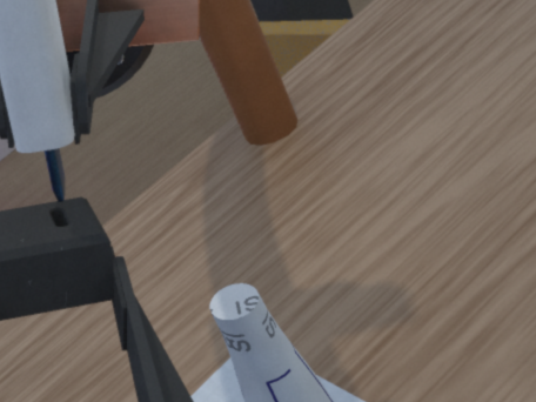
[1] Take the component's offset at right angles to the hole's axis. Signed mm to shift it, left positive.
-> 1.2 mm
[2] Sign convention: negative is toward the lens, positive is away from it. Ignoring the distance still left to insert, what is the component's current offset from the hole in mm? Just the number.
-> -3.5
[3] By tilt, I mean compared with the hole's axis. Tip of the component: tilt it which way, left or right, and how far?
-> 5° to the left
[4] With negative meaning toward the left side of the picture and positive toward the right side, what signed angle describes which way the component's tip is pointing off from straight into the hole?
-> +5°
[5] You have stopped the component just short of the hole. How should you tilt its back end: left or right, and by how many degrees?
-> Right, 5°
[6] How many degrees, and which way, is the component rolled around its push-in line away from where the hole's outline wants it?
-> 15° clockwise.
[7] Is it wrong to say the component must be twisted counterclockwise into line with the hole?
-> No
